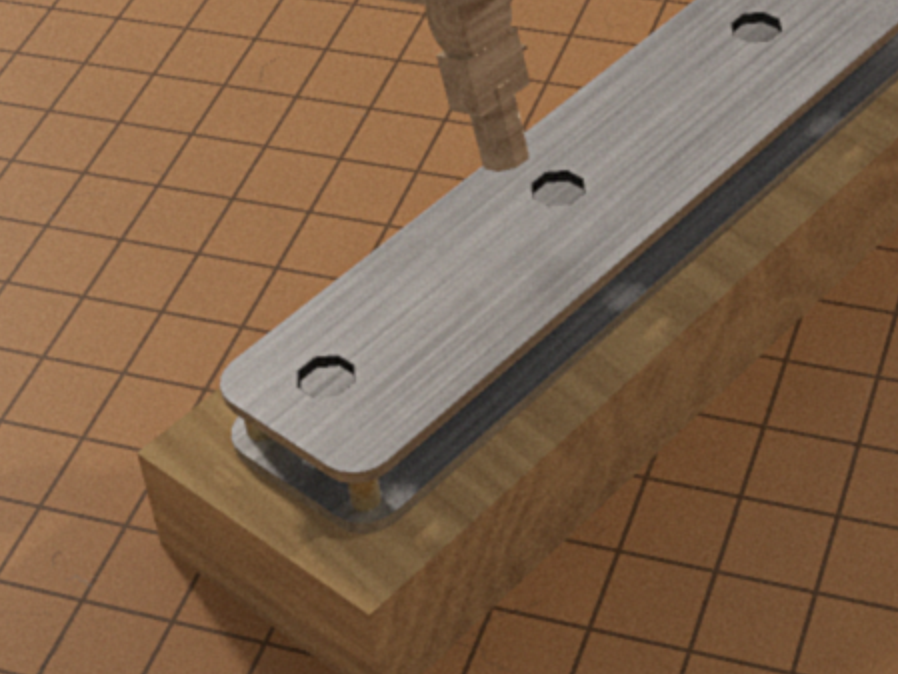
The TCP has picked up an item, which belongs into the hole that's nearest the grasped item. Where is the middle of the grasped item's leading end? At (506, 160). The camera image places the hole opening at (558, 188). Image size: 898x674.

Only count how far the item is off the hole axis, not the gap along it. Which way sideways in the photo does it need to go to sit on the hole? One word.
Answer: right

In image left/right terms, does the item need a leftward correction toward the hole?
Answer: No

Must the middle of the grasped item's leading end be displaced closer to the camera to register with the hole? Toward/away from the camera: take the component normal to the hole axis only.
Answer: No

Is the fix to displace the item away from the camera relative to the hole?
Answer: Yes

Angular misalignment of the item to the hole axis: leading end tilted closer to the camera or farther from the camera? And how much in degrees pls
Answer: 13.9° closer

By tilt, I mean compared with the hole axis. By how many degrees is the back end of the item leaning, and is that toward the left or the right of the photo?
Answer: 7.8°, toward the left.

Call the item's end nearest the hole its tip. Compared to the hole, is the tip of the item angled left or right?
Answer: Right.

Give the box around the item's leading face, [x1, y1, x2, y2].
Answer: [484, 149, 528, 171]

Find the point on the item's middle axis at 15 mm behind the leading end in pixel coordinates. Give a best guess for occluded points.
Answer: (486, 82)

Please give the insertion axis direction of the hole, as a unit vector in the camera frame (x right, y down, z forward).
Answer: [0.07, 0.77, 0.64]

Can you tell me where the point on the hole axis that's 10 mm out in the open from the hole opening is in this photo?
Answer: (554, 145)

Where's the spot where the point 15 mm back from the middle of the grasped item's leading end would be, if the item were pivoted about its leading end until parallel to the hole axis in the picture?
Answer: (499, 91)

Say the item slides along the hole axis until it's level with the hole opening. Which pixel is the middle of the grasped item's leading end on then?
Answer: (512, 223)
